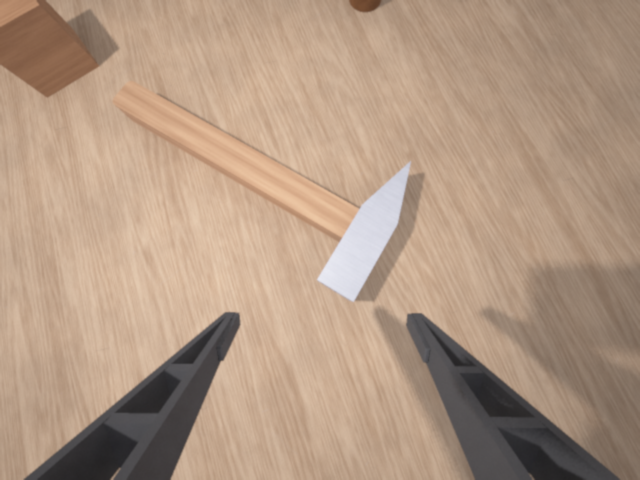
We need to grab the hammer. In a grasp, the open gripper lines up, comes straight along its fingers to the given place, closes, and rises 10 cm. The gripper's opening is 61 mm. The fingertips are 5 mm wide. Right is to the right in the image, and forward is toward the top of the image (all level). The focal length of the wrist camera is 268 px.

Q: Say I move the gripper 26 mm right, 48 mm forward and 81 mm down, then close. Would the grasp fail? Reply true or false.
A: true

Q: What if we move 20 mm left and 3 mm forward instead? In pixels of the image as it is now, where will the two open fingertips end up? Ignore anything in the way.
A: (186, 310) and (351, 311)

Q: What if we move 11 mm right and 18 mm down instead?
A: (279, 314) and (419, 315)

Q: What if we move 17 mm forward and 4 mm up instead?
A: (239, 271) and (406, 271)
